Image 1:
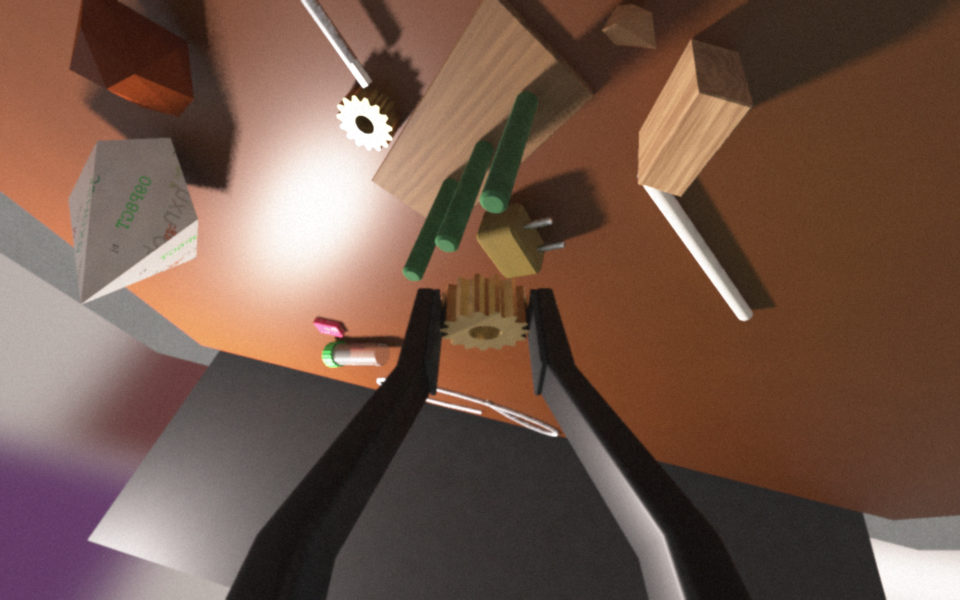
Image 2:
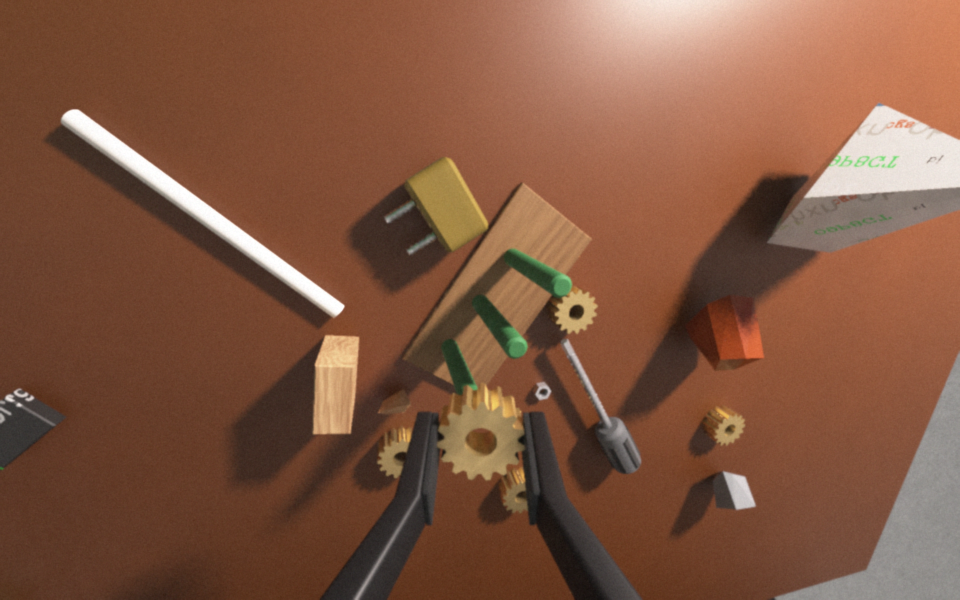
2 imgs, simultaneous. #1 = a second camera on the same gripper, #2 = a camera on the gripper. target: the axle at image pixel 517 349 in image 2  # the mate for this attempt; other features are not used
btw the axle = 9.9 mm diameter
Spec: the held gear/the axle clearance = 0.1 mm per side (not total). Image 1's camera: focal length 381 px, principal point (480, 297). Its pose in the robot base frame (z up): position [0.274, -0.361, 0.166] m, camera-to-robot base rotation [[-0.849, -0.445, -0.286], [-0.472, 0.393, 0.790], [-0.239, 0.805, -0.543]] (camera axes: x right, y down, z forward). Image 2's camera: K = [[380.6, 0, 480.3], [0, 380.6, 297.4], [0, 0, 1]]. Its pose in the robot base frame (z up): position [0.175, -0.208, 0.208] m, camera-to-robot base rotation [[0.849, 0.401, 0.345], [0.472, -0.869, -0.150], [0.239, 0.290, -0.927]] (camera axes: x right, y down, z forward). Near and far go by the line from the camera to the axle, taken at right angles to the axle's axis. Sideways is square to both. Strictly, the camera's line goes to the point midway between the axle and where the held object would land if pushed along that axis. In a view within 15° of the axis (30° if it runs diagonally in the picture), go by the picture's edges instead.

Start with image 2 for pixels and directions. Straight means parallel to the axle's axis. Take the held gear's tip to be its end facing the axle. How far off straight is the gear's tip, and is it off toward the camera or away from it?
10°, away from the camera
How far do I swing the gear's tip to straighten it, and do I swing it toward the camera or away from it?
10°, toward the camera
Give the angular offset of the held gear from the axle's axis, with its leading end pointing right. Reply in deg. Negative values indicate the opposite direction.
10
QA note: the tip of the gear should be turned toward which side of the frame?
Left
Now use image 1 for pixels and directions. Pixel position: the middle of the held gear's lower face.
(484, 297)
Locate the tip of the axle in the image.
(445, 246)
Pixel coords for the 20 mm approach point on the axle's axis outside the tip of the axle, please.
(430, 285)
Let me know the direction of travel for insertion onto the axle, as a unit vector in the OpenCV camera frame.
[0.24, -0.80, 0.54]
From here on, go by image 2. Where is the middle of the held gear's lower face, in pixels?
(480, 419)
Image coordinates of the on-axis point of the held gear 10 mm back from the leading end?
(480, 437)
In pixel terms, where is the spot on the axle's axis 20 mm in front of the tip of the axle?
(535, 372)
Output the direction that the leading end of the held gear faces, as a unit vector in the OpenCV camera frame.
[0.00, -0.24, 0.97]
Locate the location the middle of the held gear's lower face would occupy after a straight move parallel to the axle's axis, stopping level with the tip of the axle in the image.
(464, 380)
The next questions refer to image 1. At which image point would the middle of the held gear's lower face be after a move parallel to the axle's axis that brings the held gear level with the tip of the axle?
(502, 236)
